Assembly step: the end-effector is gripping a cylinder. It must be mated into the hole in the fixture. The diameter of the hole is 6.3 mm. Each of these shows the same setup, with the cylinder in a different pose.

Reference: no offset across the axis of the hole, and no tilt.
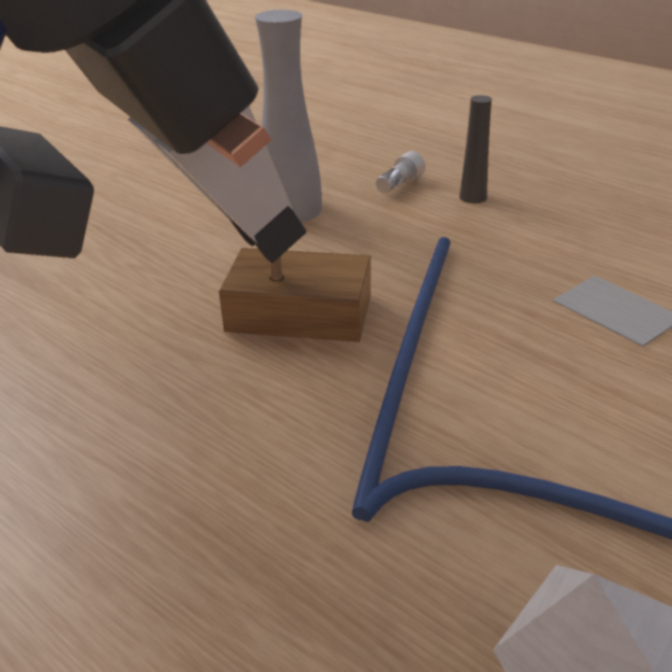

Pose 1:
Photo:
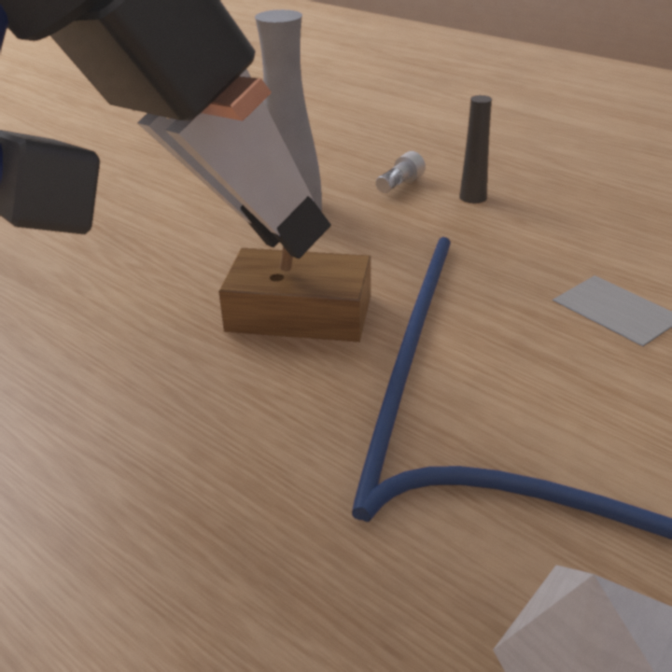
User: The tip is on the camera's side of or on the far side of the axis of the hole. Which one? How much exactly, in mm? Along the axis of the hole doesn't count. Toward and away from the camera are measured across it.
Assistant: Far side, 3 mm

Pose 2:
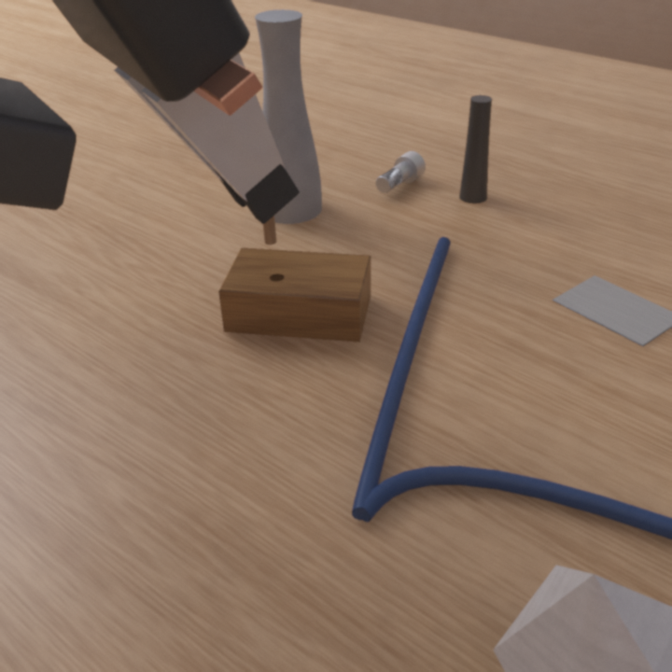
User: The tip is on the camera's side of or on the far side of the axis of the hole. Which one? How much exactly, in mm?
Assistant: Camera's side, 1 mm

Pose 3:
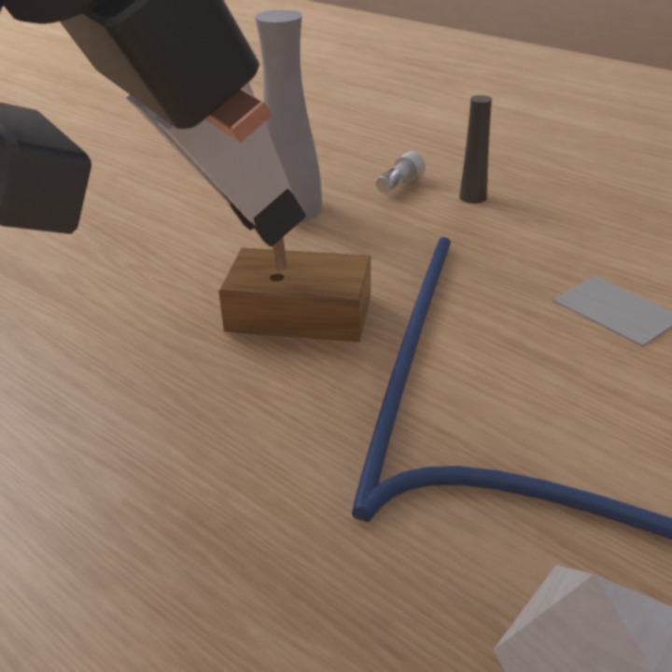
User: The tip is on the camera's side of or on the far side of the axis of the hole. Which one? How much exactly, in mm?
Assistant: Camera's side, 4 mm

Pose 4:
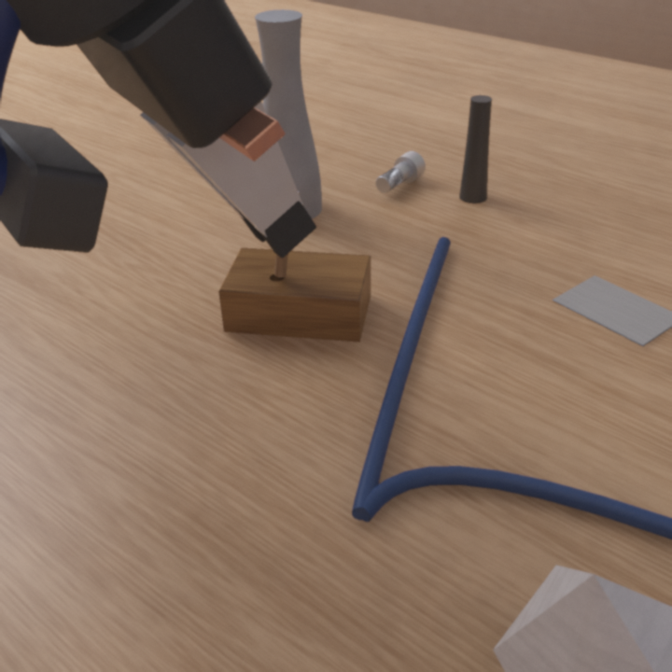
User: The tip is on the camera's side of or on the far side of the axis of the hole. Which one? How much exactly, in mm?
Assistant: Camera's side, 1 mm

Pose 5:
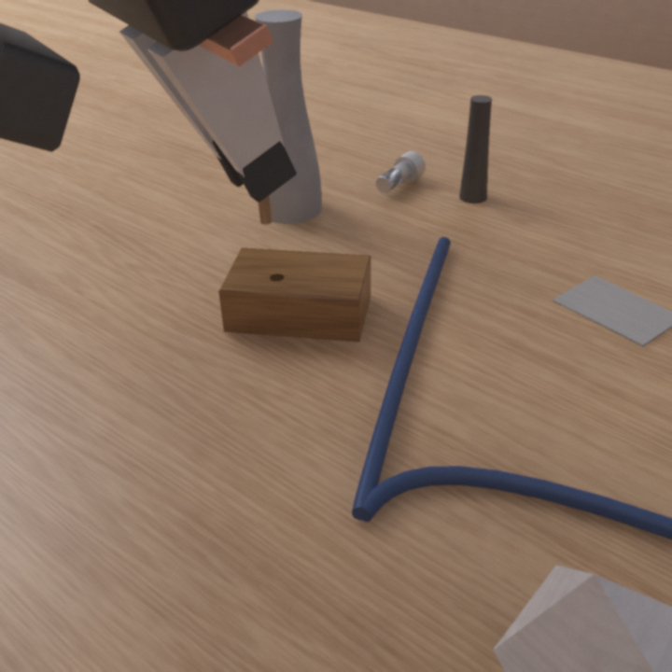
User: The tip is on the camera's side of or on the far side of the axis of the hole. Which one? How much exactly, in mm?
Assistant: Far side, 2 mm

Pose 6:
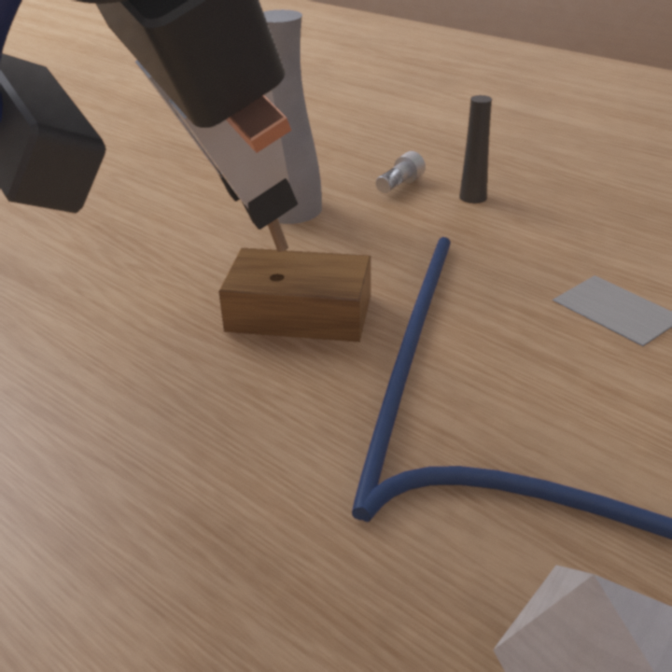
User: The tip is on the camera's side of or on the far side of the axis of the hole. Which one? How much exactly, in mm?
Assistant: Far side, 2 mm

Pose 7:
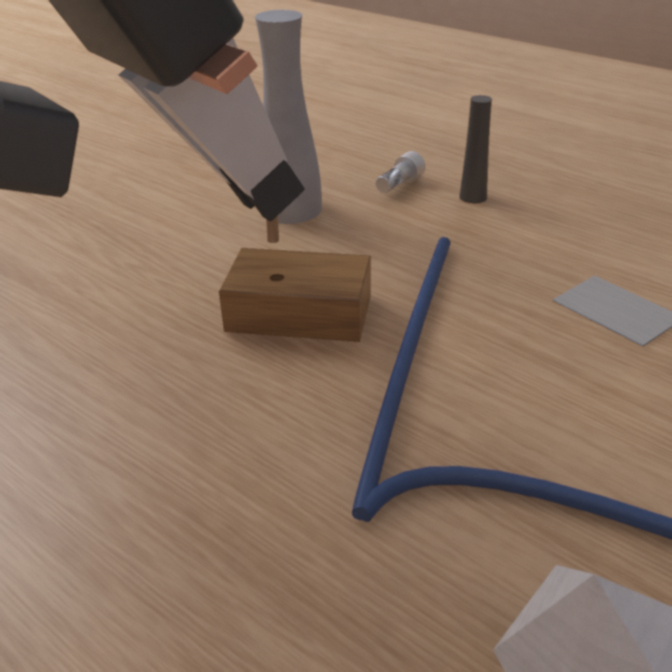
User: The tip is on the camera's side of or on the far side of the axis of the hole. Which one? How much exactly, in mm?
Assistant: Far side, 3 mm
